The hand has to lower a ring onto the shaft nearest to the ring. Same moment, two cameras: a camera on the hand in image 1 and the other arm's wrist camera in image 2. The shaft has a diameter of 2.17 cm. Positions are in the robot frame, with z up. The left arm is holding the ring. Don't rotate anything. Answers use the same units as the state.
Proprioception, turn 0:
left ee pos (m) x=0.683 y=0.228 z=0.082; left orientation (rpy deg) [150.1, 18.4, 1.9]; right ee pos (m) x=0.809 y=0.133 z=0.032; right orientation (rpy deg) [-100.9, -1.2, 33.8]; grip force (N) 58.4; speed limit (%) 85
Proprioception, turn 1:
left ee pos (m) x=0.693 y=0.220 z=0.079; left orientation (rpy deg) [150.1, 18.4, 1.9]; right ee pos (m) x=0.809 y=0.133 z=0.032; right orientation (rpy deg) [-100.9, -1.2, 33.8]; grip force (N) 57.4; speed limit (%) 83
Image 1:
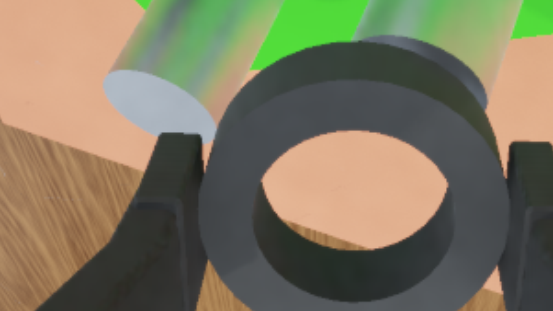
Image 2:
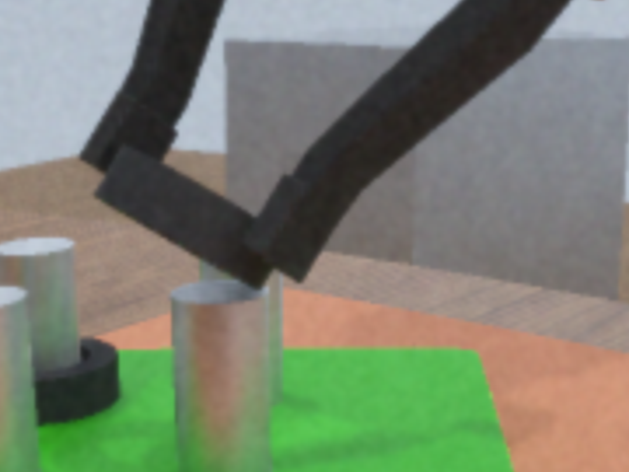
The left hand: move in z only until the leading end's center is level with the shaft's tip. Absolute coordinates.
x=0.693 y=0.220 z=0.067
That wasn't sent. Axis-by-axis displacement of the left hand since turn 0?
x=0.010 y=-0.008 z=-0.003
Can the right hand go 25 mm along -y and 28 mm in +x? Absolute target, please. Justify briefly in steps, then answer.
Now at x=0.809 y=0.133 z=0.032
Move by x=0.028 y=-0.025 z=0.000
x: 0.809 + 0.028 = 0.837
y: 0.133 - 0.025 = 0.108
z: 0.032 + 0.000 = 0.032
Answer: x=0.837 y=0.108 z=0.032
